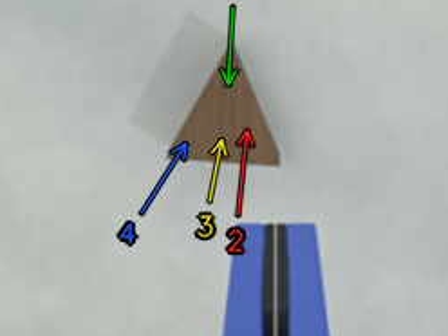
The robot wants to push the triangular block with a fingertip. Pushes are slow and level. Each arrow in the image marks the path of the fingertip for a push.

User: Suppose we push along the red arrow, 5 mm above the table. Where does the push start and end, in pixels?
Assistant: From [238, 215] to [246, 130]

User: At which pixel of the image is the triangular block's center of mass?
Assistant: [226, 120]

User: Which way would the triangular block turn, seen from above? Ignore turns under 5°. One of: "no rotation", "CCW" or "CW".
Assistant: CCW
